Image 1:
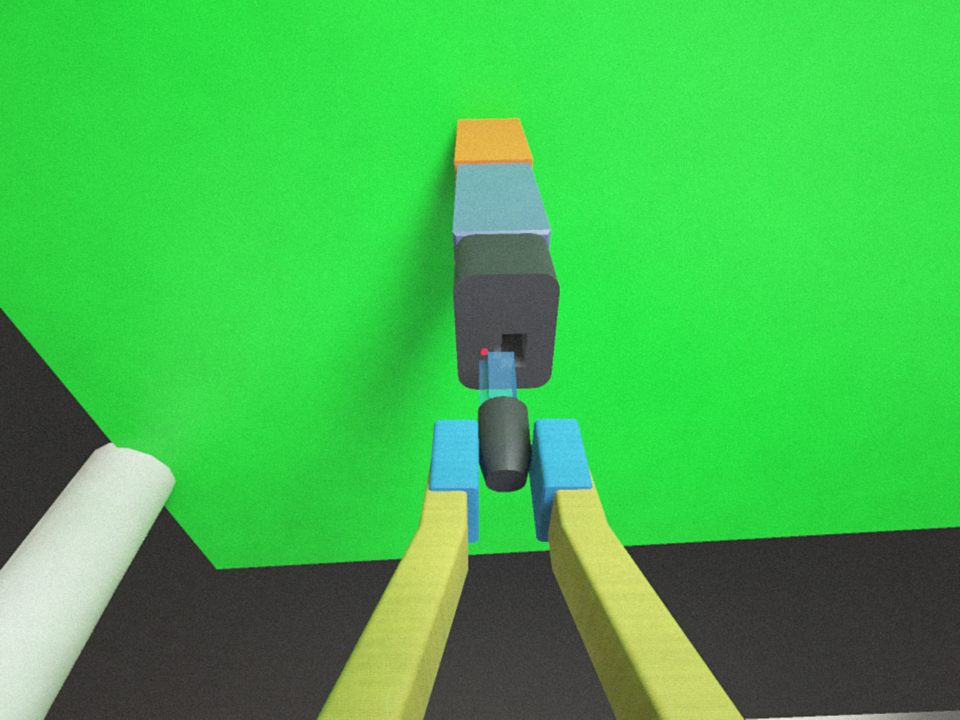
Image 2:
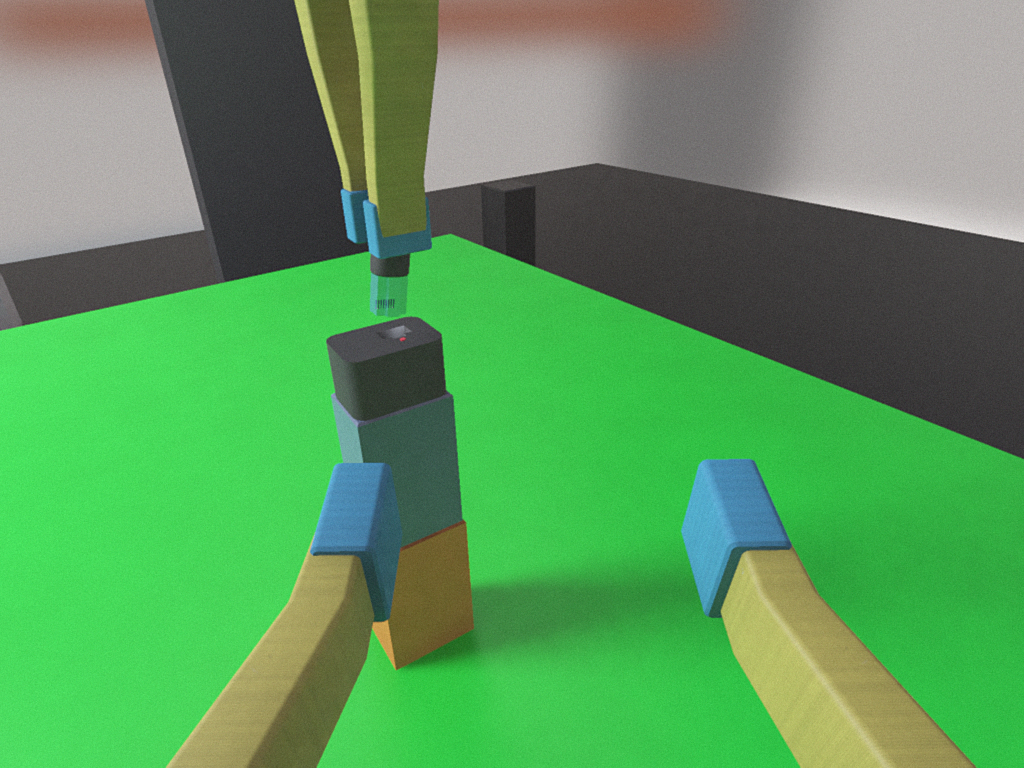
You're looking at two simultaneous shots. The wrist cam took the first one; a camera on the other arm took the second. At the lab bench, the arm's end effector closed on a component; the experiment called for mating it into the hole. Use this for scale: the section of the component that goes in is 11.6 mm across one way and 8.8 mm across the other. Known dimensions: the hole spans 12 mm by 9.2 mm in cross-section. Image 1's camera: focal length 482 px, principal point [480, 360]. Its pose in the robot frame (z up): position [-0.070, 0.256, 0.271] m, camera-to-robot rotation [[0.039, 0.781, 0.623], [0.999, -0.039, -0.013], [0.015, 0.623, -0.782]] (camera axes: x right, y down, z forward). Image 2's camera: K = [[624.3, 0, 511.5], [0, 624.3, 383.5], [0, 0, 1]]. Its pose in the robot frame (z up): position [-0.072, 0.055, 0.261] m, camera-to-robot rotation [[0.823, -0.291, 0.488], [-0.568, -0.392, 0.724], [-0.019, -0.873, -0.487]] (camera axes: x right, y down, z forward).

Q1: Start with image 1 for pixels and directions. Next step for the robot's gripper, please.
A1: Tilt the component's tail end 9.4° nearer to the camera, pivoting on its tip. Move the component 4.2 mm to the right and 3.4 mm further from the camera. Then slide it straight in.
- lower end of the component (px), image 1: [500, 366]
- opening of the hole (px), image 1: [514, 350]
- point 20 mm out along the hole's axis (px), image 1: [519, 398]
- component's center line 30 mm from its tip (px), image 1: [505, 467]
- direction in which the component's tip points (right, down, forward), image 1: [-0.01, -0.74, 0.67]
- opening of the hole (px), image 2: [393, 332]
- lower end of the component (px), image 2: [388, 312]
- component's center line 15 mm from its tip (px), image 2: [389, 273]
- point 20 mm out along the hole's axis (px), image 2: [387, 283]
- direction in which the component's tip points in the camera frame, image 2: [-0.12, 0.91, 0.41]
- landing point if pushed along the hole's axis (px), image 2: [391, 338]
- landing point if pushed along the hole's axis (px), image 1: [498, 342]
